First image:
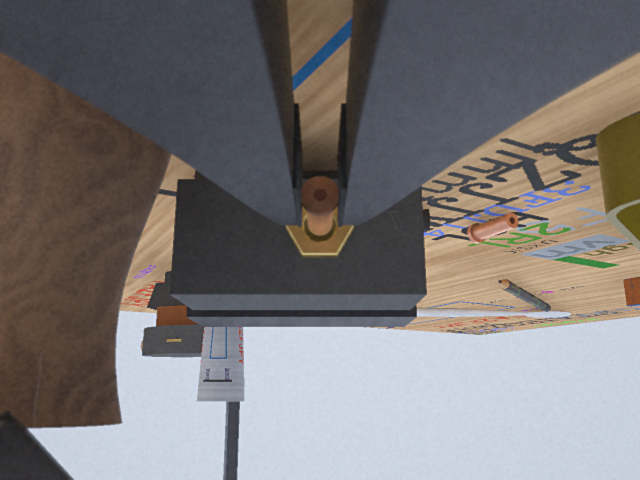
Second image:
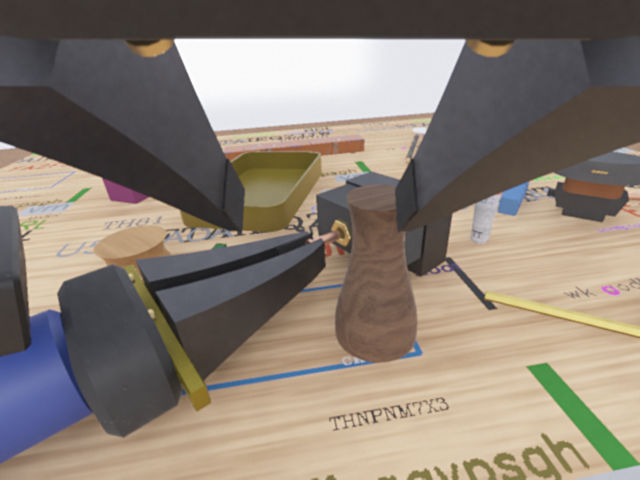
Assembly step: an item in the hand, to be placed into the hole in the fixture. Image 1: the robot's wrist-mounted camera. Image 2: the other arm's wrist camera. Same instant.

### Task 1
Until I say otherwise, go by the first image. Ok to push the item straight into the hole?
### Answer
Yes. It's lined up and straight, so guide it straight in.
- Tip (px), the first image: (319, 223)
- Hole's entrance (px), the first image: (319, 225)
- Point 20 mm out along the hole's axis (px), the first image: (319, 200)
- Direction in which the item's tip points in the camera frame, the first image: [0.00, 0.26, 0.97]
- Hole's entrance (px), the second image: (340, 233)
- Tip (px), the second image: (337, 234)
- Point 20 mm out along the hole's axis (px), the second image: (315, 244)
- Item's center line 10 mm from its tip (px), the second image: (324, 240)
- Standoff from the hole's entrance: 2.6 mm
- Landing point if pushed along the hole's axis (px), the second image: (340, 233)
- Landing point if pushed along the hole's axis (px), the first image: (319, 226)
